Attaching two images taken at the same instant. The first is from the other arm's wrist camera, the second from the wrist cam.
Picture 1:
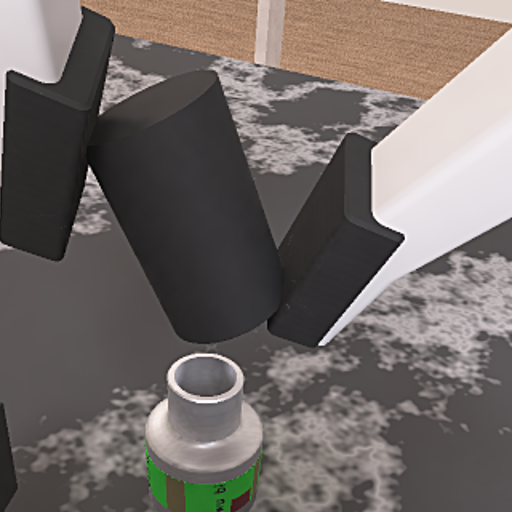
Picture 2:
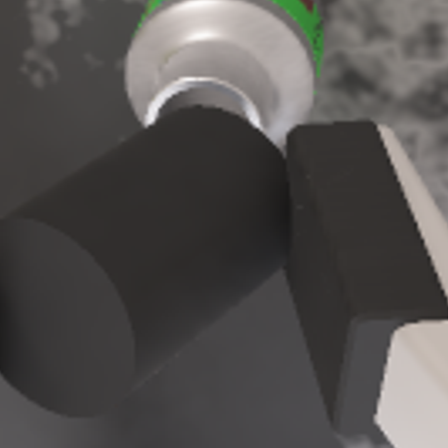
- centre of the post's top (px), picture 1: (205, 375)
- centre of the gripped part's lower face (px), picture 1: (230, 305)
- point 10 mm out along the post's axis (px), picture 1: (206, 328)
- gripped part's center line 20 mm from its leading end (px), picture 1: (179, 184)
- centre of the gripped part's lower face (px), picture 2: (219, 192)
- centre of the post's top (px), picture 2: (202, 131)
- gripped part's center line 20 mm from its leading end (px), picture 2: (109, 271)
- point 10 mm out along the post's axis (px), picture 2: (189, 174)
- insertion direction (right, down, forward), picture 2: [0.31, -0.39, 0.87]
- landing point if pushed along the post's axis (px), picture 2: (236, 130)
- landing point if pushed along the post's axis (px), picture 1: (226, 375)
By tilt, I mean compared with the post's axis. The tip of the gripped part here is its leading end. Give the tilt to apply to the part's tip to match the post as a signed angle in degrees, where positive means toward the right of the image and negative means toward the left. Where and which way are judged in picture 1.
-24°
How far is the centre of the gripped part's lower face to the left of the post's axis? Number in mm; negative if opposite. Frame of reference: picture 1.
-3.7
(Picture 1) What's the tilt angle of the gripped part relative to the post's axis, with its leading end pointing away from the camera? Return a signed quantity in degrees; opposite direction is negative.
-3
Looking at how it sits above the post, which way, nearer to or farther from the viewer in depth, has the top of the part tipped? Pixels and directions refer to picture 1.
Away from the viewer
